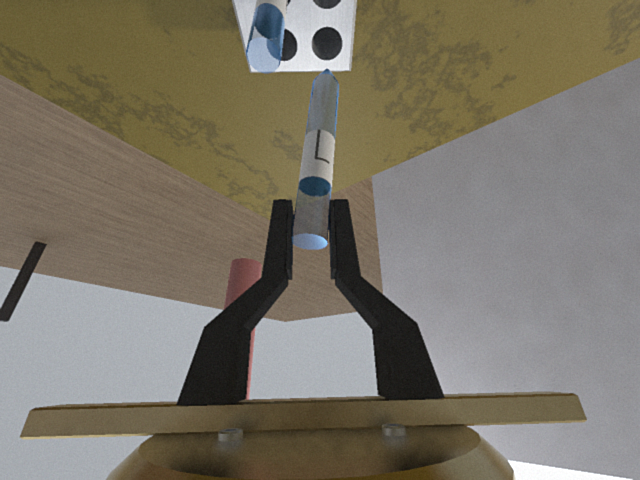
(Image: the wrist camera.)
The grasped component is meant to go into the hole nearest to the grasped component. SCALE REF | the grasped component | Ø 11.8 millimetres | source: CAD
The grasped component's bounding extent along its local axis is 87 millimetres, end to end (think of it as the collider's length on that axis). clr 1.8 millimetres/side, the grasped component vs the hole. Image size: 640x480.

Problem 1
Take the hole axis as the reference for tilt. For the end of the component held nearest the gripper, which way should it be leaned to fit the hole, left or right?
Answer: right

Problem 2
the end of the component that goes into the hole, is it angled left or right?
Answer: right
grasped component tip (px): [327, 71]
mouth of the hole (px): [326, 44]
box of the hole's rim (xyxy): [311, 26, 342, 60]
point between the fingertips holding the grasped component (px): [311, 207]
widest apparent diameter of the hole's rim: 34 px
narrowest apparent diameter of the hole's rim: 31 px
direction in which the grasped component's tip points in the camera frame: [0.08, -0.90, 0.44]
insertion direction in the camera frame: [0.01, -0.90, 0.44]
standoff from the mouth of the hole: 21 mm
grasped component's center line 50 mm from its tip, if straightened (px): [328, 154]
